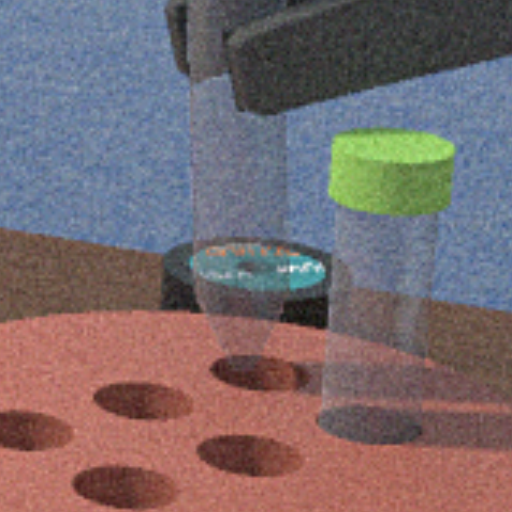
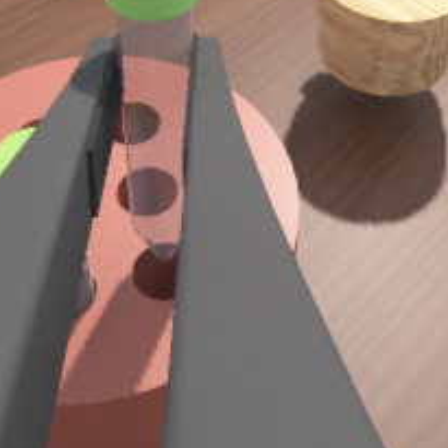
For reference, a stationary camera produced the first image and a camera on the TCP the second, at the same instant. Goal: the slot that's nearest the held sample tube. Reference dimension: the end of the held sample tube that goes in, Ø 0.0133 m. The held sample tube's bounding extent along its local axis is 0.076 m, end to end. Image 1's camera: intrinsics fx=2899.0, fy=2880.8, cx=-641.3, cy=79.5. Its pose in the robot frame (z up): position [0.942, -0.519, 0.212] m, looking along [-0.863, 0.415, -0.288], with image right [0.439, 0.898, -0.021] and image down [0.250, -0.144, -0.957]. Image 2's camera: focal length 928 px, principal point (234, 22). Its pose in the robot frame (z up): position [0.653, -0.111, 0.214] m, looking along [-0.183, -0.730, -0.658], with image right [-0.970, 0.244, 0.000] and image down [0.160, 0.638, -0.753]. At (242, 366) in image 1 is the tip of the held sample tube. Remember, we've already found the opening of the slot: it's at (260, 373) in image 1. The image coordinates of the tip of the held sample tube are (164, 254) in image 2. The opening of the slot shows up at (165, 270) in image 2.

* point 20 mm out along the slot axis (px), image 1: (269, 247)
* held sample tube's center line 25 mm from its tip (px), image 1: (240, 209)
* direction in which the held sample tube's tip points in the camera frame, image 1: [0.10, 0.95, 0.29]
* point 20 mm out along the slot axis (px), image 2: (160, 212)
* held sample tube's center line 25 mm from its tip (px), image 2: (160, 172)
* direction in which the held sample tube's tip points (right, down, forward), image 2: [-0.01, 0.81, 0.59]
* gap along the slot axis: 1 mm
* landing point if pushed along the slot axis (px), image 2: (165, 258)
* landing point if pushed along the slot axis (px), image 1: (242, 375)
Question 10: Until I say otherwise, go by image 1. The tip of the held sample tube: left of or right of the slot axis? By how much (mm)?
left, 3 mm
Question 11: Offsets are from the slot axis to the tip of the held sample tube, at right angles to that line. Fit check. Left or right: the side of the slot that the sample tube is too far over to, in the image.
Left
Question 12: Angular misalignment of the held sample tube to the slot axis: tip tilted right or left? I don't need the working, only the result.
right
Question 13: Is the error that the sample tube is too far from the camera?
No
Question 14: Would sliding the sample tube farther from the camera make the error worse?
No
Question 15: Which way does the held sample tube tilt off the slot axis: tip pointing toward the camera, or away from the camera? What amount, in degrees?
away, 2 degrees
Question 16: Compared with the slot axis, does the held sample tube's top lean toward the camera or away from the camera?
toward
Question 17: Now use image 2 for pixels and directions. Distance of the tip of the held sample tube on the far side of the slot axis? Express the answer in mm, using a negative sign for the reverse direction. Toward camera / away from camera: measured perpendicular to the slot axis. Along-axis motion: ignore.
+3
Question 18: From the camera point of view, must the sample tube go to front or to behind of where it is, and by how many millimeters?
To front, 3 mm
